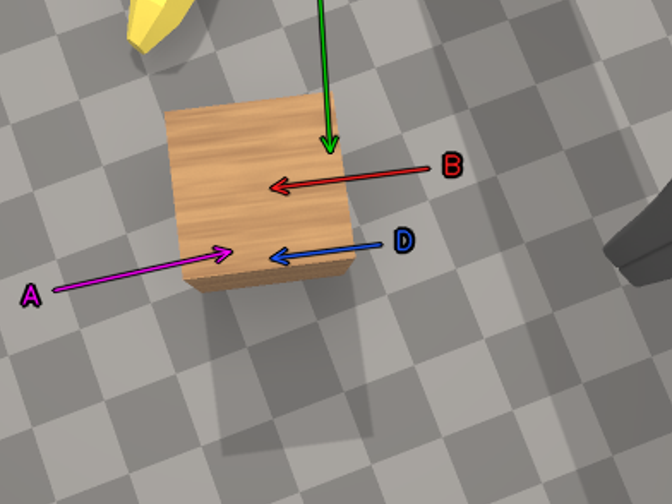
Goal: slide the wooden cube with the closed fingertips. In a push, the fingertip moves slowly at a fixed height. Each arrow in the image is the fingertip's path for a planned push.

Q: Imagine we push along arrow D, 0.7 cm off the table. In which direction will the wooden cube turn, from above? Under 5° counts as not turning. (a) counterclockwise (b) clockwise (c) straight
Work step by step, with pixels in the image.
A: The push goes from (380, 244) to (272, 258).
In the image, it goes mostly left.
The center of mass is at (261, 200). Projected to the push's height, it's at (263, 211).
The push's line passes below the center of mass.
Pushing left, below the center of mass, turns it clockwise.
Answer: b
